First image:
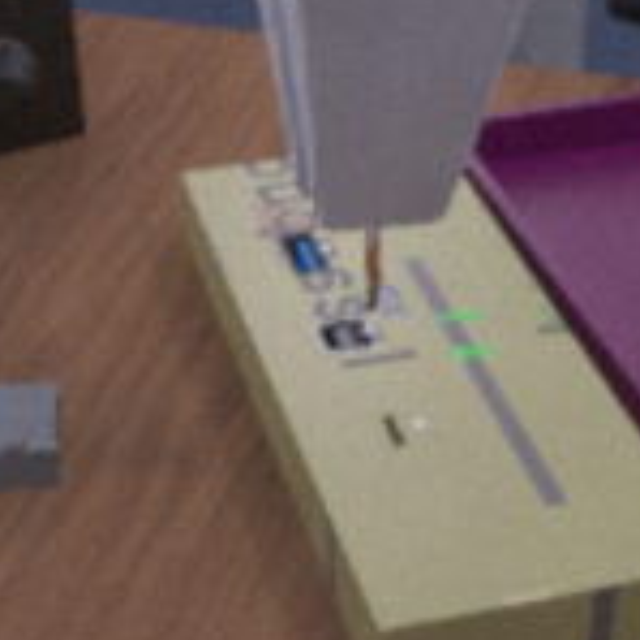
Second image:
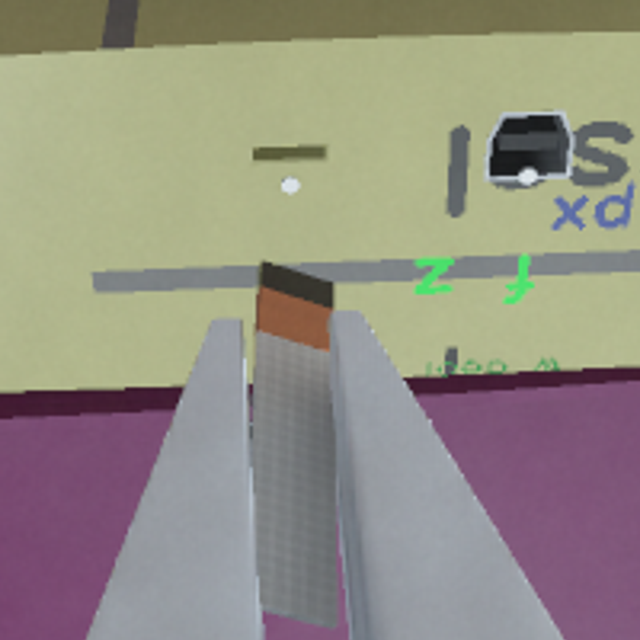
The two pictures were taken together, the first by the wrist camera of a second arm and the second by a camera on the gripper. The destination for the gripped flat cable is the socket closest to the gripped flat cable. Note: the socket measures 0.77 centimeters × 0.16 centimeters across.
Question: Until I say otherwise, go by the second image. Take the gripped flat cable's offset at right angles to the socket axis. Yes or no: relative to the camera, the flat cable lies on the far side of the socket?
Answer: No
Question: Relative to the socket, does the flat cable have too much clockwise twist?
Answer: Yes.
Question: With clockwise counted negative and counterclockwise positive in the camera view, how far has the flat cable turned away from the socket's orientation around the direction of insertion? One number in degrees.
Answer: -23°
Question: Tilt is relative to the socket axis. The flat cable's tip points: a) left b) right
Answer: b
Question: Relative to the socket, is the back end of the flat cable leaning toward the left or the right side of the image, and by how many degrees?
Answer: Toward the left side, 2 degrees
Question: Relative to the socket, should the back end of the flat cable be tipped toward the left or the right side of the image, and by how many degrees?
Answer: Toward the right side, 2 degrees
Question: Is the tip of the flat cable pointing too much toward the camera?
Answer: No
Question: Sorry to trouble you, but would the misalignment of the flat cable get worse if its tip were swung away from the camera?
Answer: Yes
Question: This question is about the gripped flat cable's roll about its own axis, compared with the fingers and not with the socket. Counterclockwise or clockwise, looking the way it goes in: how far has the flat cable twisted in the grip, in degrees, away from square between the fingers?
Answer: clockwise, 23 degrees
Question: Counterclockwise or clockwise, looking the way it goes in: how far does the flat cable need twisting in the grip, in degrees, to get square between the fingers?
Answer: counterclockwise, 23 degrees
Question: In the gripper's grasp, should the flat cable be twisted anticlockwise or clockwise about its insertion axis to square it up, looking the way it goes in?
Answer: Anticlockwise
